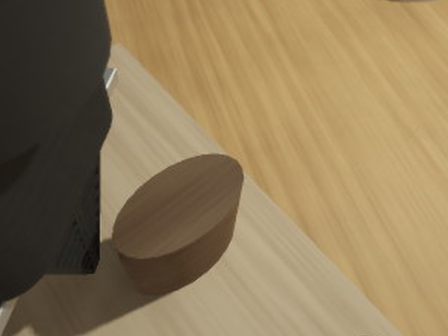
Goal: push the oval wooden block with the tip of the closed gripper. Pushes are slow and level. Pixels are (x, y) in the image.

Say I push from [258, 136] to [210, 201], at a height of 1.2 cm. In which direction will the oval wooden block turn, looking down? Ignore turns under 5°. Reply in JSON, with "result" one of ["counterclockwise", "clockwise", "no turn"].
{"result": "no turn"}
